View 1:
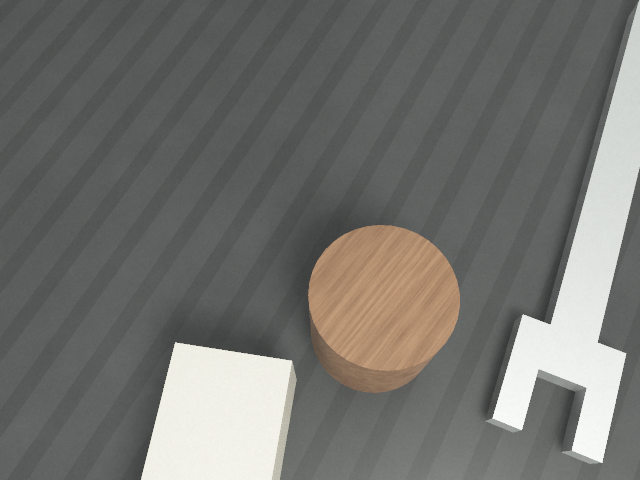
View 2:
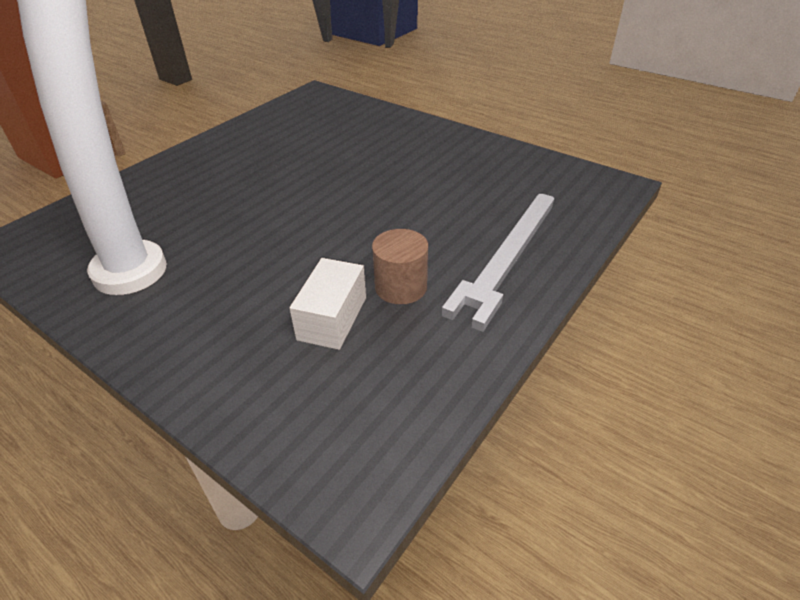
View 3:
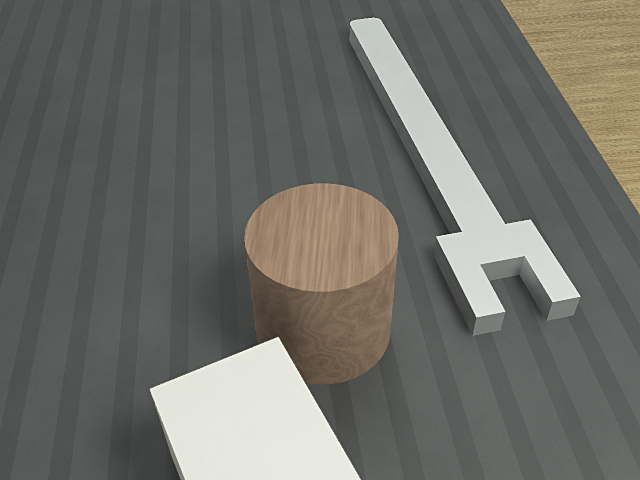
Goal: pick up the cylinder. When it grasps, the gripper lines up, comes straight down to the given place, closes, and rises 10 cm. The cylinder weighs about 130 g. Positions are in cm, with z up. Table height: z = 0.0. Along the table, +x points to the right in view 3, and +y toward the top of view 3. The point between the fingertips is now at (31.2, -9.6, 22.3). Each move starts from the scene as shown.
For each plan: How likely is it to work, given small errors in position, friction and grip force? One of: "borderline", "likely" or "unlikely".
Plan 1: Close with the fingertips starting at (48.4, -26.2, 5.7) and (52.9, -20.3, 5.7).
unlikely
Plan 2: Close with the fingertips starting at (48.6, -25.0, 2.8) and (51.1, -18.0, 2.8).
likely
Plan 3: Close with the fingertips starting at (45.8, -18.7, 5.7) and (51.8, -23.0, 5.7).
likely
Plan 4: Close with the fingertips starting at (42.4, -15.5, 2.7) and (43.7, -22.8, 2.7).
unlikely
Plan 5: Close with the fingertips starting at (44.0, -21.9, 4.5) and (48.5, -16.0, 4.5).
unlikely
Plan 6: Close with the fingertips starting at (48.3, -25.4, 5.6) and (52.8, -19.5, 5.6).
borderline
